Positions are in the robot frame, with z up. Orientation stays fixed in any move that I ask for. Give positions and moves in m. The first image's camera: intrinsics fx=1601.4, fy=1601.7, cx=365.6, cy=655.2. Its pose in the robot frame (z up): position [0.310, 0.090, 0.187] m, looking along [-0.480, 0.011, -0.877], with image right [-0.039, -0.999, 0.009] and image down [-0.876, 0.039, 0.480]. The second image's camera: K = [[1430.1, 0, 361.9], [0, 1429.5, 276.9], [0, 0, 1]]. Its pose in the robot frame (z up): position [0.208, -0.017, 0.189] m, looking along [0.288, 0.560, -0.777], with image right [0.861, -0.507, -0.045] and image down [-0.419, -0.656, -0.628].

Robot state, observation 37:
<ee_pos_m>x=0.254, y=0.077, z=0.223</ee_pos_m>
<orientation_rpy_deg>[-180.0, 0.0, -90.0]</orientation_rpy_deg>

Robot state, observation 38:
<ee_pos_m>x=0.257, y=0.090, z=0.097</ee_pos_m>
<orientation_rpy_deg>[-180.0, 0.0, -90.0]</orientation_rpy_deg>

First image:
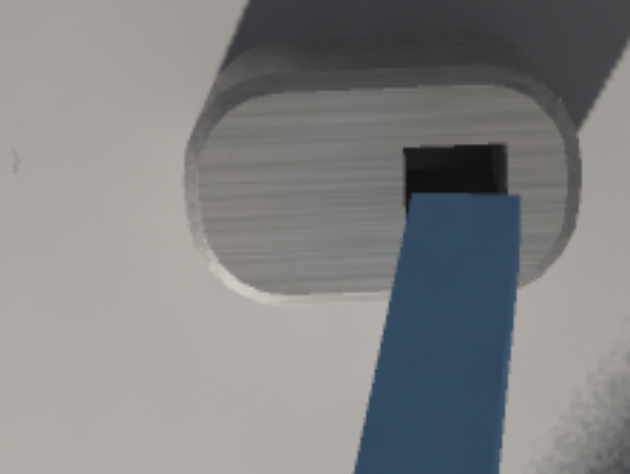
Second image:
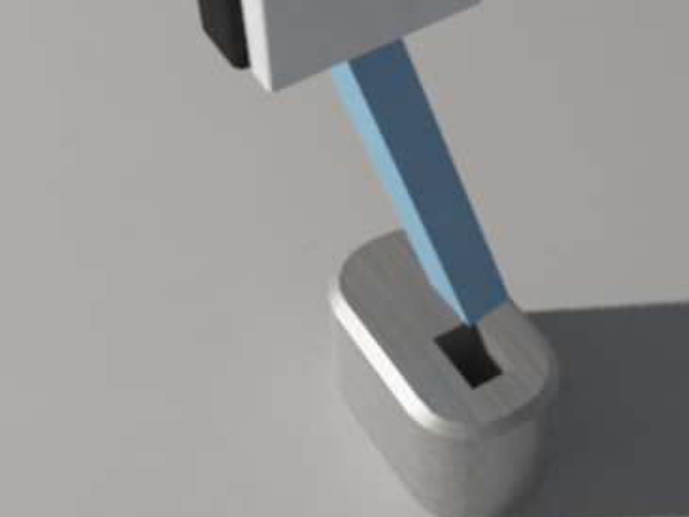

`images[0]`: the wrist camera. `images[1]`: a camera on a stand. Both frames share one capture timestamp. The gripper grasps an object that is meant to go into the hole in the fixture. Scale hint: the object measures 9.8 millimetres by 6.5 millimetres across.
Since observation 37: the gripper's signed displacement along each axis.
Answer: x=0.003, y=0.013, z=-0.126
